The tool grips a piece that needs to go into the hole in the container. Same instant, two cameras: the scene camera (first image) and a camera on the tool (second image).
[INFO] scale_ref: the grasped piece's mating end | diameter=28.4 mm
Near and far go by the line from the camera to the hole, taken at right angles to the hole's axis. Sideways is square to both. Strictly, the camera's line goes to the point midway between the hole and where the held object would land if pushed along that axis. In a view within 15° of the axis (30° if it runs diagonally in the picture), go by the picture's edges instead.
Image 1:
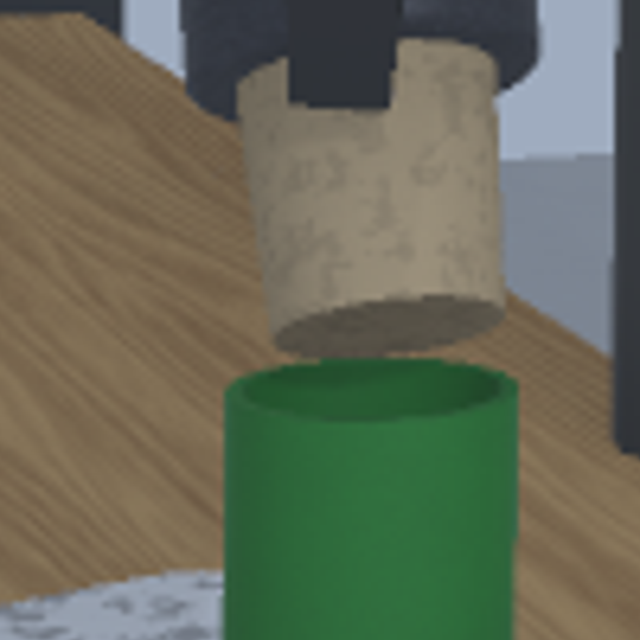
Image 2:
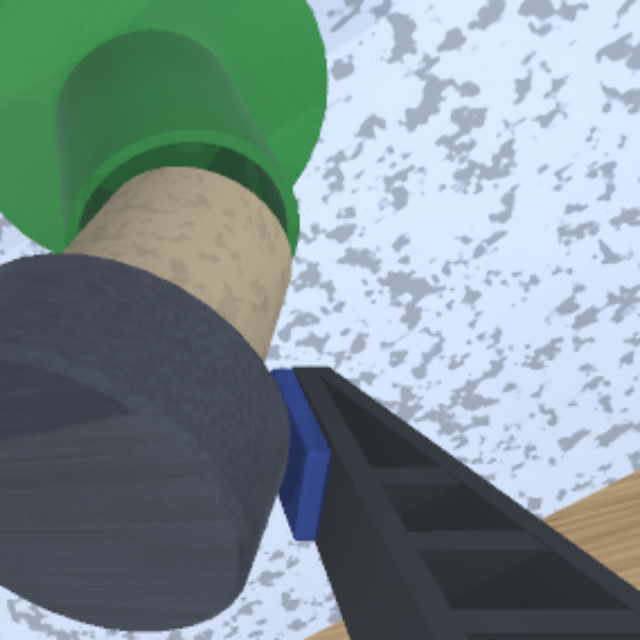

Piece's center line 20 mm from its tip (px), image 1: x=372, y=154
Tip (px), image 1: x=389, y=328
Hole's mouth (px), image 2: x=181, y=239
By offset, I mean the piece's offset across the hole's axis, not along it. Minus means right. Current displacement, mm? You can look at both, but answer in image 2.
-0.9 mm
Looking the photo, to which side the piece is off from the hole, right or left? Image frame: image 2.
Right
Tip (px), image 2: x=192, y=253
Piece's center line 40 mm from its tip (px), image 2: x=70, y=469
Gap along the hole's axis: 6.9 mm
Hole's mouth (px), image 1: x=372, y=388
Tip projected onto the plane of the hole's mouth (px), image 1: x=388, y=389
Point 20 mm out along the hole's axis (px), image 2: x=205, y=318
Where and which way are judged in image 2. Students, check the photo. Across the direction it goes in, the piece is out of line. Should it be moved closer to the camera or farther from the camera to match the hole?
Farther
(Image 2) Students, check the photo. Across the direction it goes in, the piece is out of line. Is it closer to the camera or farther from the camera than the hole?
Closer
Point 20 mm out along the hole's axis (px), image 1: x=375, y=209
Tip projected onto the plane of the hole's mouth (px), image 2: x=185, y=228
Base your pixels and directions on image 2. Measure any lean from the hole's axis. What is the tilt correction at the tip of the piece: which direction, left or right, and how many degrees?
Left, 27°
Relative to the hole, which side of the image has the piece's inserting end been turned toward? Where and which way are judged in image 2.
Right
